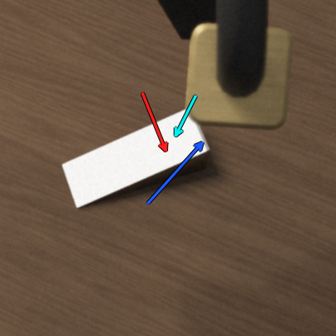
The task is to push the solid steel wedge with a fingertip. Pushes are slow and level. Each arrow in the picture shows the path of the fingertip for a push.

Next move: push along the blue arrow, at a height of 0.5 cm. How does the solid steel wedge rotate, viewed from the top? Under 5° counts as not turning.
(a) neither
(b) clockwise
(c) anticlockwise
c
